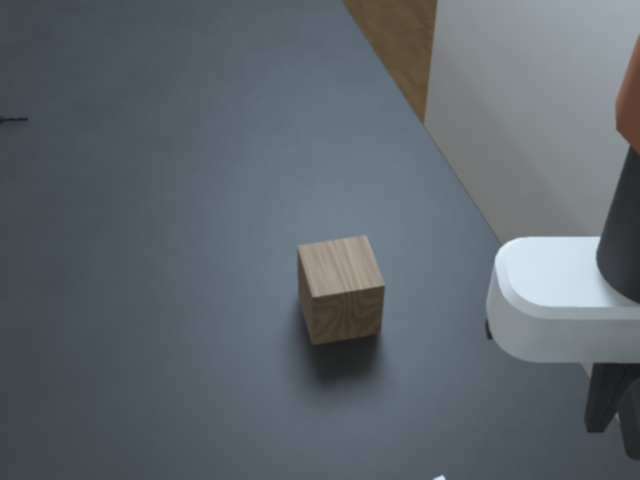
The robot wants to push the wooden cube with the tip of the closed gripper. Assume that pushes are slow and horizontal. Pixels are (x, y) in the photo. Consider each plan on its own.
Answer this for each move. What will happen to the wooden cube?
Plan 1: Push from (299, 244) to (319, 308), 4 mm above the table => It slides, and turns counterclockwise by about 25° (seen from above).
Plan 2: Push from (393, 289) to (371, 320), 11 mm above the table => It slides, and turns clockwise by about 25° (seen from above).
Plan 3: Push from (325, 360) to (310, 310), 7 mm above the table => It slides, and turns clockwise by about 40° (seen from above).
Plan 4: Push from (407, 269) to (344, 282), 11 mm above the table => It slides, and turns counterclockwise by about 25° (seen from above).
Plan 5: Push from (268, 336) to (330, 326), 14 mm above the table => It slides, and turns counterclockwise by about 25° (seen from above).
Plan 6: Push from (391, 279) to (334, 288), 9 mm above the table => It slides, and turns counterclockwise by about 35° (seen from above).
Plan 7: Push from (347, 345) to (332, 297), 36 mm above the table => It slides, and turns clockwise by about 15° (seen from above).
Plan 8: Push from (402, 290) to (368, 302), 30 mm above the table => It slides, and turns clockwise by about 20° (seen from above).
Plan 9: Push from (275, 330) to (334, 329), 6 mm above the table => It slides, and turns counterclockwise by about 30° (seen from above).
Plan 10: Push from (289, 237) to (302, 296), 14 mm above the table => It slides, and turns counterclockwise by about 25° (seen from above).
